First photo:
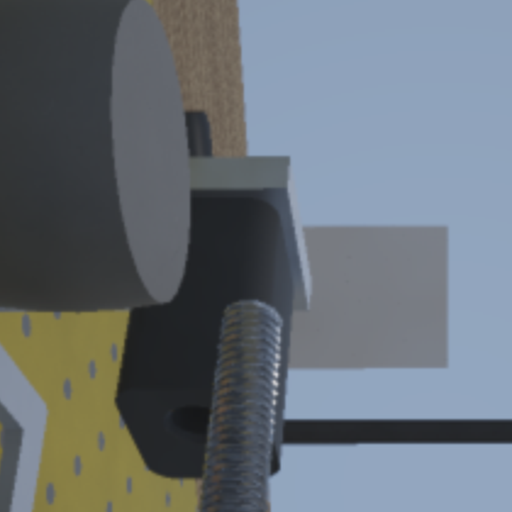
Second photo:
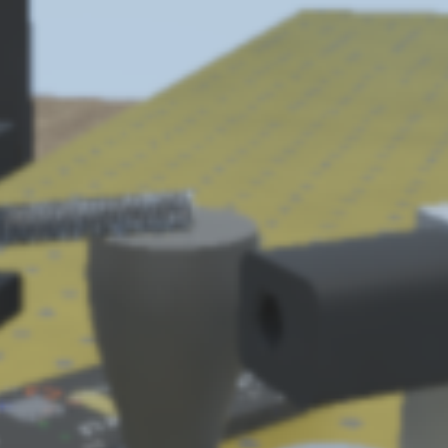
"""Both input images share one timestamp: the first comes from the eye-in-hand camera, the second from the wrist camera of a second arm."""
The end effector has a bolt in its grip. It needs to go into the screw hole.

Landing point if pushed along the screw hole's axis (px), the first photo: [253, 310]
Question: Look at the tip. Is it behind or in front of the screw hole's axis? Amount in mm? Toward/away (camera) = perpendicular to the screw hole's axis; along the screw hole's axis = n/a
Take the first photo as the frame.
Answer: In front, 39.2 mm
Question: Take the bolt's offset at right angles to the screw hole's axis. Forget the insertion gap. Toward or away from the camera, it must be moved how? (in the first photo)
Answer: Away from the camera
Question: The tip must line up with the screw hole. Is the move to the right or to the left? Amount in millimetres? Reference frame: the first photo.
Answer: Left, 7.0 mm
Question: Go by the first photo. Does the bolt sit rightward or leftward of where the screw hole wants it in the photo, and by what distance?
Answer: Rightward, 7.0 mm
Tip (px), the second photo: [187, 211]
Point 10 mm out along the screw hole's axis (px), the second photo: [225, 326]
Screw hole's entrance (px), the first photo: [200, 425]
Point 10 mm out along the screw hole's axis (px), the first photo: [194, 470]
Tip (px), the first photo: [252, 319]
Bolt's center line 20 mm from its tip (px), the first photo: [242, 417]
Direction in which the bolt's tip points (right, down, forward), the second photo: [0.95, -0.13, 0.29]
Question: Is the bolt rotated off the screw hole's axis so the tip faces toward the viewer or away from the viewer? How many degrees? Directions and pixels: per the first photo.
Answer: Away, 3.7°
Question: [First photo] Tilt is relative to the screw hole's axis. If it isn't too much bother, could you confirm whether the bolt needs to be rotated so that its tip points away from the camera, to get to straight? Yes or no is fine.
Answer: No
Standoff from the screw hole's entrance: 1.8 mm
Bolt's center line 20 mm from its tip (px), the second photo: [106, 217]
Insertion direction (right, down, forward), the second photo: [0.93, -0.17, 0.34]
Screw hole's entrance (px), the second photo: [266, 320]
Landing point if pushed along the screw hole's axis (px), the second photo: [194, 210]
